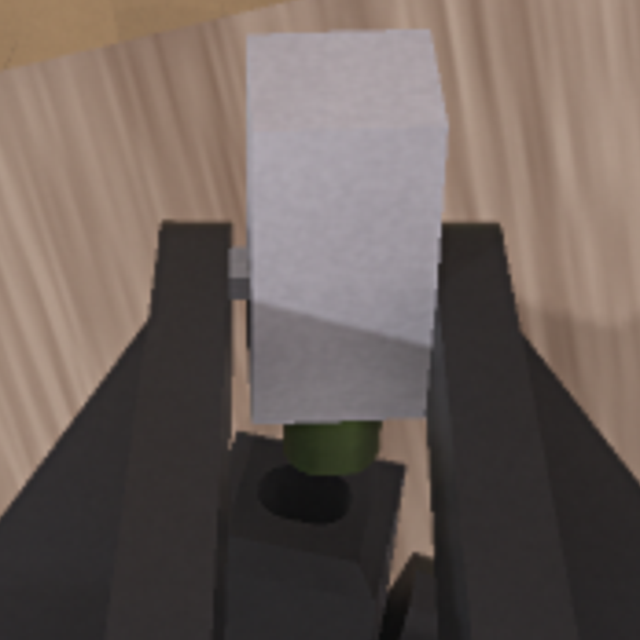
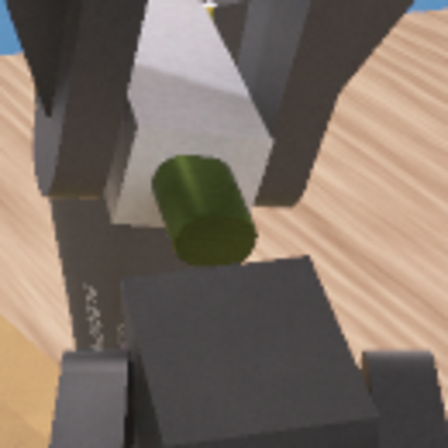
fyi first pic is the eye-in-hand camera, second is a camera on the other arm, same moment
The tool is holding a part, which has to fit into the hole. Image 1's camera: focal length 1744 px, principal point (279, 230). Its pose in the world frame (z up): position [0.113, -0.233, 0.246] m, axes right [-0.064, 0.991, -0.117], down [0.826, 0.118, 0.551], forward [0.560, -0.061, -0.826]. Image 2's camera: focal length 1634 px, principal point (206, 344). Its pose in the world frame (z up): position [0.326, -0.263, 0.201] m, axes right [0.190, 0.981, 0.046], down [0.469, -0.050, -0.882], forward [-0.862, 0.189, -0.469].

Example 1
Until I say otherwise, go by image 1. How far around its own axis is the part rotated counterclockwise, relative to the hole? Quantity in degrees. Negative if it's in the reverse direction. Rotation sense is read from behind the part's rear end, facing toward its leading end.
16
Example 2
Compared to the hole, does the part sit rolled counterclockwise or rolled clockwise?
counterclockwise
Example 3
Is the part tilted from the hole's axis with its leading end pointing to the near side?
no
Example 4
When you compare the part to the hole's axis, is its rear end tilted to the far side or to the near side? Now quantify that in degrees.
near side, 3°
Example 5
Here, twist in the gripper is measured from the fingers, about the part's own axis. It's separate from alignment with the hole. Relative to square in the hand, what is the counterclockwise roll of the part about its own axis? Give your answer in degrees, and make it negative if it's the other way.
3
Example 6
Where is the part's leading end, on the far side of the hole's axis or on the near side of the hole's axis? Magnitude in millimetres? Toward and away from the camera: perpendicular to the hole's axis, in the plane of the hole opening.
near side, 2.9 mm
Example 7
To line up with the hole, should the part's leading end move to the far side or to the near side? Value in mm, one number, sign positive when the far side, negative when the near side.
2.9
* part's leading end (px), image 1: (331, 447)
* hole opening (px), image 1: (305, 494)
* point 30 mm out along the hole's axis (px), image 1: (330, 220)
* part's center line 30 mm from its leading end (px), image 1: (341, 160)
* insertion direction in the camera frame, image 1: [-0.05, 0.75, 0.66]
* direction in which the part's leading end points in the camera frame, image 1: [0.00, 0.72, 0.70]
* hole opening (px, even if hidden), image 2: (213, 332)
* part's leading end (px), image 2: (216, 242)
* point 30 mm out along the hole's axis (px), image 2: (154, 153)
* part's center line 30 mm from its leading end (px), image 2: (148, 69)
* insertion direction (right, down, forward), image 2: [0.18, 0.58, -0.79]
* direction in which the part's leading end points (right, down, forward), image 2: [0.22, 0.62, -0.75]
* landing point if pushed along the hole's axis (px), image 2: (237, 303)
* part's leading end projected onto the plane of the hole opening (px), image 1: (323, 523)
